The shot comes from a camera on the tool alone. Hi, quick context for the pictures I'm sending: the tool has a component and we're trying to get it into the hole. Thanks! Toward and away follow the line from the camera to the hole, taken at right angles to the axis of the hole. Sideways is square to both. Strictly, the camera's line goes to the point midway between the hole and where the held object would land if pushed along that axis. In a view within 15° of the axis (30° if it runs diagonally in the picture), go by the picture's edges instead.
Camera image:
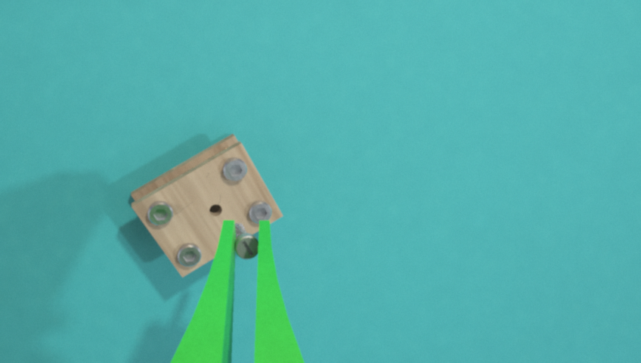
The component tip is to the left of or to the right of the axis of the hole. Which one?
right
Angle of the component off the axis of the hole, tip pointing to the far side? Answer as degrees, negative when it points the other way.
7
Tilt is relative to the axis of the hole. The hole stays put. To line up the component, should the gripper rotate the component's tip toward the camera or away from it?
Rotate the tip 7° toward the camera.
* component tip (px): [237, 228]
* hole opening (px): [215, 210]
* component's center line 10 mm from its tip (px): [243, 238]
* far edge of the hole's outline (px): [218, 215]
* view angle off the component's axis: 17 deg
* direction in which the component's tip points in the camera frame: [-0.27, -0.19, 0.94]
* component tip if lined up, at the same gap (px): [226, 233]
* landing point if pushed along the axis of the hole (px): [225, 205]
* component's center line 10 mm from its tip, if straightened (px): [245, 242]
